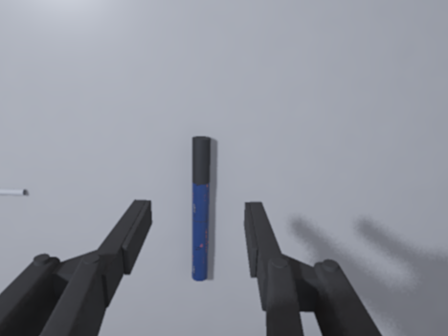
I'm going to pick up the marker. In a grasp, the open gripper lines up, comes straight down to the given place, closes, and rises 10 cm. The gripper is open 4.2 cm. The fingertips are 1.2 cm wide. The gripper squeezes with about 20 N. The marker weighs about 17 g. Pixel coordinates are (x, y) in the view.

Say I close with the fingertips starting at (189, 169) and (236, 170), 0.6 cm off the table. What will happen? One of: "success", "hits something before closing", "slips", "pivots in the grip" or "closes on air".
success
